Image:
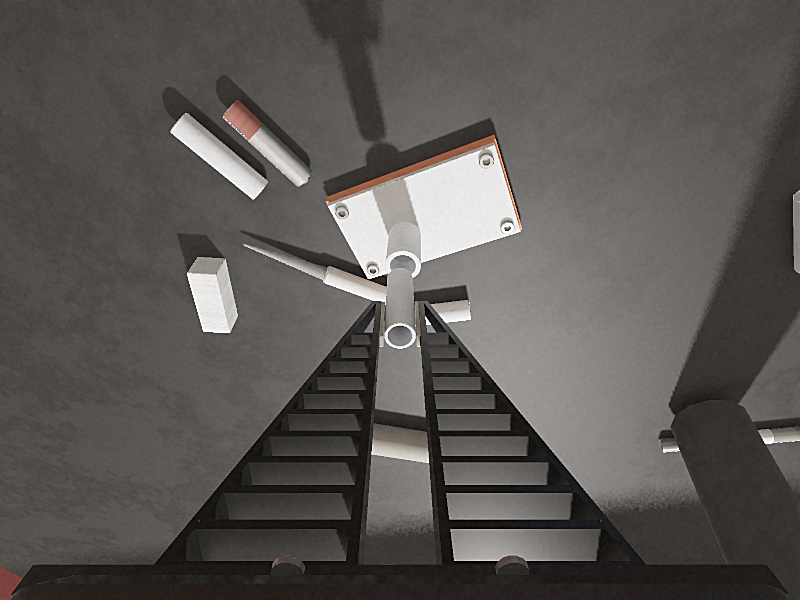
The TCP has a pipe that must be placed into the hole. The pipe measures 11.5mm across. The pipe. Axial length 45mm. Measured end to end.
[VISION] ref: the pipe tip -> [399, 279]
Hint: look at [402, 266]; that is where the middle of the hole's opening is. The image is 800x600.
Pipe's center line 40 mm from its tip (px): [399, 328]
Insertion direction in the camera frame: [0.04, -0.63, 0.78]
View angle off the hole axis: 35 deg
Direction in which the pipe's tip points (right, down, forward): [0.00, -0.50, 0.87]
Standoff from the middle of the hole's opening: 11 mm
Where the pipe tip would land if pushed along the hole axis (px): [401, 264]

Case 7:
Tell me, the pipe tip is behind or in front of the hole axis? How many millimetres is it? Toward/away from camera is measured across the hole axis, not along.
In front, 1 mm

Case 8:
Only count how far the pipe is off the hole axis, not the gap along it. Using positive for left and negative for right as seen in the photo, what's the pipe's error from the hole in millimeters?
+1 mm

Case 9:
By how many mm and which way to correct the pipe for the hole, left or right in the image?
1 mm right

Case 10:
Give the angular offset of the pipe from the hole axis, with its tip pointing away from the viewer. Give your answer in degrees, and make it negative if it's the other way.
9

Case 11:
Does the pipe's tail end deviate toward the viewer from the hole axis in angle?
Yes
